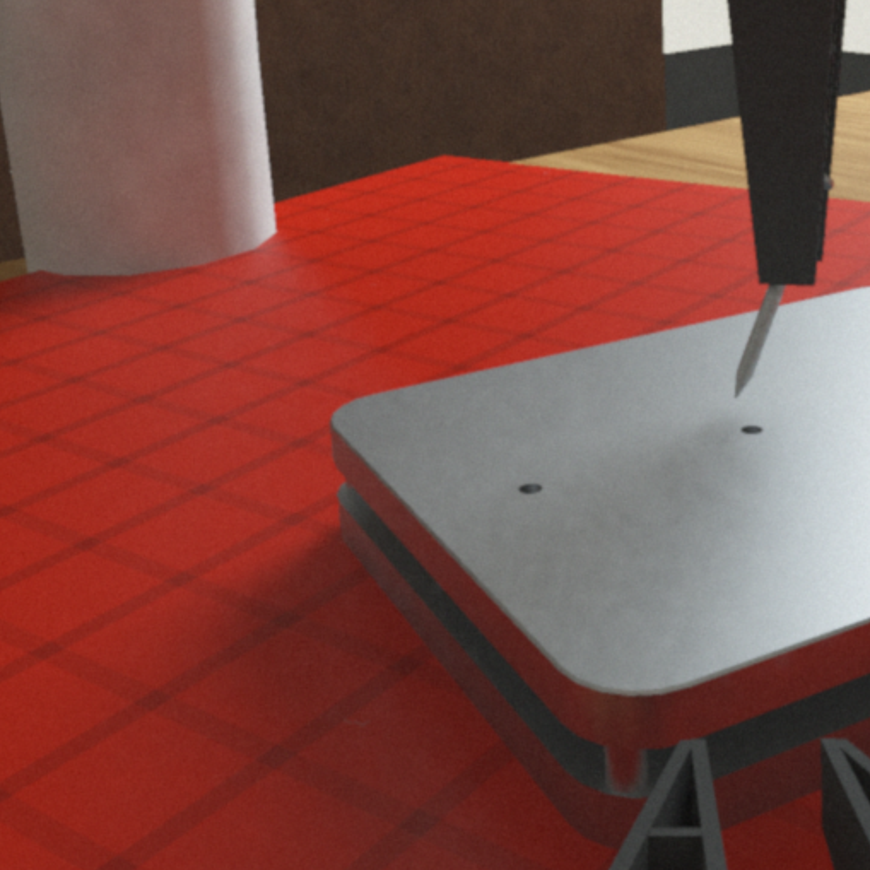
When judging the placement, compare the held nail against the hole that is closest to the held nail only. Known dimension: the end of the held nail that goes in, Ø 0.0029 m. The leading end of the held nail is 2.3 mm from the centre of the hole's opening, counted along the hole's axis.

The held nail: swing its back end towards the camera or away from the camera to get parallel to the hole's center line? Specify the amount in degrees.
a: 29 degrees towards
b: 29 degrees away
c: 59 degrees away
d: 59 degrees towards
a
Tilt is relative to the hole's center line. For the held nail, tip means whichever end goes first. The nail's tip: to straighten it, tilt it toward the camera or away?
Away, by 29°.
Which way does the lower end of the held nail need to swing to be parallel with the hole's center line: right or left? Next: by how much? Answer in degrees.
Right, 21 degrees
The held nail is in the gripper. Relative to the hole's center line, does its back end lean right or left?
Right
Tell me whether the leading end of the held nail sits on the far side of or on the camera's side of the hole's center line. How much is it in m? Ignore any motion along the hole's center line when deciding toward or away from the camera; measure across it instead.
Far side, 0.0084 m
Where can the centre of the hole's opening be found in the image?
(751, 429)
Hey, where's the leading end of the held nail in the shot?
(735, 397)
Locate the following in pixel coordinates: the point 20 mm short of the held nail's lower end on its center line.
(775, 289)
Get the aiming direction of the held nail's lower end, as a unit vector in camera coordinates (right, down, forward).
[-0.36, 0.92, -0.16]
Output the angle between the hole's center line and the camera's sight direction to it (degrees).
67 degrees
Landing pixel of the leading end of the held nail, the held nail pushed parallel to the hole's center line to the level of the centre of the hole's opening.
(735, 410)
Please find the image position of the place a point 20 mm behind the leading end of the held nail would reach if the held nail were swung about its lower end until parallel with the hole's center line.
(734, 285)
